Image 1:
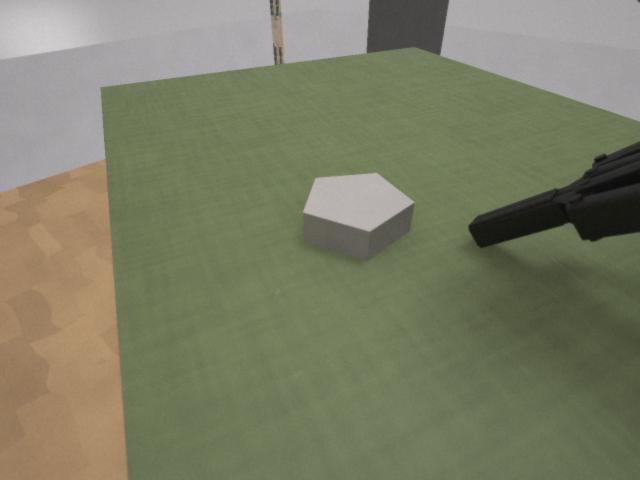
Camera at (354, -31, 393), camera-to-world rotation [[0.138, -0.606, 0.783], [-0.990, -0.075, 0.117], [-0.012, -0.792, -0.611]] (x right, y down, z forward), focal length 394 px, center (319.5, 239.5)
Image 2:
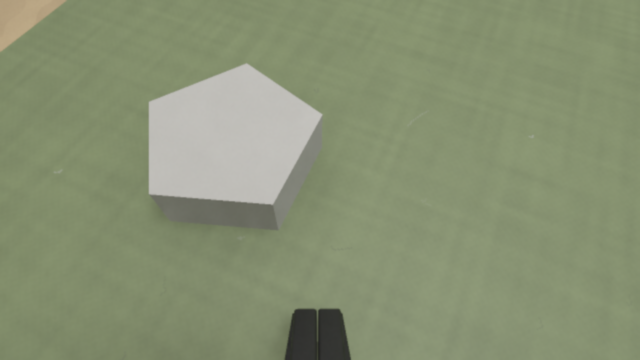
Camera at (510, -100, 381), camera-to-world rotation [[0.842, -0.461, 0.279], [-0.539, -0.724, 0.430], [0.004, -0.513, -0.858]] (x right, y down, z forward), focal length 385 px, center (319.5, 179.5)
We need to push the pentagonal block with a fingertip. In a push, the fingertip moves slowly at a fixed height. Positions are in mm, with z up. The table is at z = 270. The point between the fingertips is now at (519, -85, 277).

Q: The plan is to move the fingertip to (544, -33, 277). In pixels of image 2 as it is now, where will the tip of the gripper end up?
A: (295, 149)

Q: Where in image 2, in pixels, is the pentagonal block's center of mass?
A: (234, 147)

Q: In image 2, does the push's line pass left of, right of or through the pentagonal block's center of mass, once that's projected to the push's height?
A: Right of it

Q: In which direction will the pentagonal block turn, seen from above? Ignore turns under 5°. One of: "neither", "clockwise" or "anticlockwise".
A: anticlockwise

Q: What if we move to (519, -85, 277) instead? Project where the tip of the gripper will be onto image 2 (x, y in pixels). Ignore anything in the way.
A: (315, 330)

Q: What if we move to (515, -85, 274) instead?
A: (301, 342)

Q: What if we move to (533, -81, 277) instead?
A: (352, 286)
